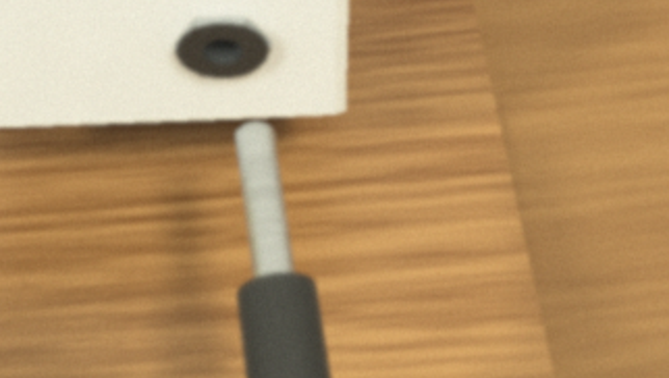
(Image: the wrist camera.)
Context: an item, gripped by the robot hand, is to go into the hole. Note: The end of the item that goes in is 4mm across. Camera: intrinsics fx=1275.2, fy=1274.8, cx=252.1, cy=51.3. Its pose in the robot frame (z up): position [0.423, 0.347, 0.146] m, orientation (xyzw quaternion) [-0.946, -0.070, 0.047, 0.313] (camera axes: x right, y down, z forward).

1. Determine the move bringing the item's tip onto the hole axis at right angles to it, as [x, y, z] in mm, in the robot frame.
[-3.1, -0.6, -0.6]
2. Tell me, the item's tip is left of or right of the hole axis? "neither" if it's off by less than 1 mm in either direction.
Right
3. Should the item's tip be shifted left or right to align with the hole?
Left
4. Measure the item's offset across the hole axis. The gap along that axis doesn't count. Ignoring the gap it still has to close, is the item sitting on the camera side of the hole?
Yes
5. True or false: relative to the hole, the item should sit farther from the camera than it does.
True
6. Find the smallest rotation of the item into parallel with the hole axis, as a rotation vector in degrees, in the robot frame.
[0, 0, -6]
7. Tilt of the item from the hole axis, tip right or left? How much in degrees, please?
6 deg left
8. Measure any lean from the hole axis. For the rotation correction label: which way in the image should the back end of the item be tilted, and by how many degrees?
Left, 6°
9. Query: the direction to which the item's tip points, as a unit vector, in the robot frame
[-0.28, 0.96, 0.00]
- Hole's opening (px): (222, 51)
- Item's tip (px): (254, 129)
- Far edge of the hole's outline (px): (222, 63)
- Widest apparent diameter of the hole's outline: 41 px
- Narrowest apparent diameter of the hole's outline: 25 px
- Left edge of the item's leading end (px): (240, 131)
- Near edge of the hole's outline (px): (222, 38)
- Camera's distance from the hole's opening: 13.6 cm
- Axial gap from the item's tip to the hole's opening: 0.010 m
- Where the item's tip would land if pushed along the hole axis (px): (252, 46)
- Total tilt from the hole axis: 6 deg
